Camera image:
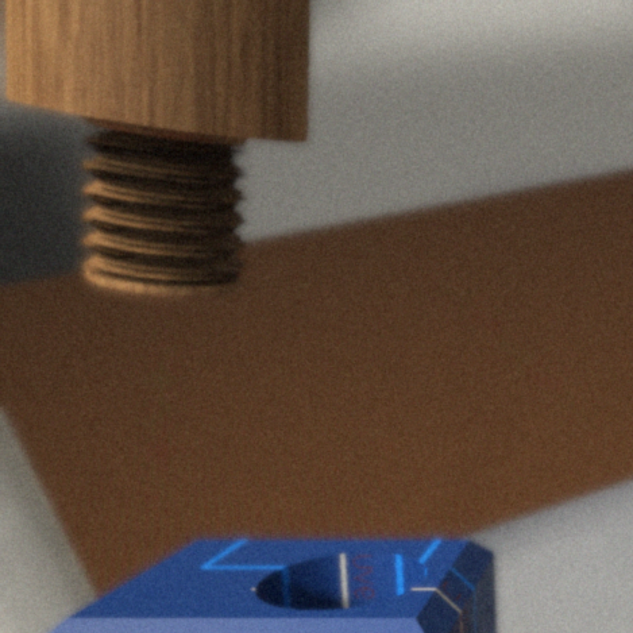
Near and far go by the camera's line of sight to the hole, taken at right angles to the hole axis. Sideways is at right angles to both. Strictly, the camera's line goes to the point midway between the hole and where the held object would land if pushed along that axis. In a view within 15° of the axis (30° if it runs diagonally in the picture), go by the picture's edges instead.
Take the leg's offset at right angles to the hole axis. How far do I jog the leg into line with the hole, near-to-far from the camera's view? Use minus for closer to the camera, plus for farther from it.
-19.1 mm

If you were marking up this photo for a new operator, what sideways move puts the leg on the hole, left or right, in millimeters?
Right, 14.9 mm

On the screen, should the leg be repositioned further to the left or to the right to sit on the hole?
It should be repositioned further to the right.

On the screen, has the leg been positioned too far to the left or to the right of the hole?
It has been positioned too far to the left.

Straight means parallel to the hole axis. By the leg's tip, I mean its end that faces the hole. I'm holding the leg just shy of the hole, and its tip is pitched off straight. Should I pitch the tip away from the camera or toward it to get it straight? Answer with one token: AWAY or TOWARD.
TOWARD

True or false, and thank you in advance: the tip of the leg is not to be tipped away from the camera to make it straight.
True

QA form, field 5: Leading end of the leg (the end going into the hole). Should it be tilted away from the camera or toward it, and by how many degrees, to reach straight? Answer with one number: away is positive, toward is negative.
-10.5°

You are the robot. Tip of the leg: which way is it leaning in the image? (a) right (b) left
b
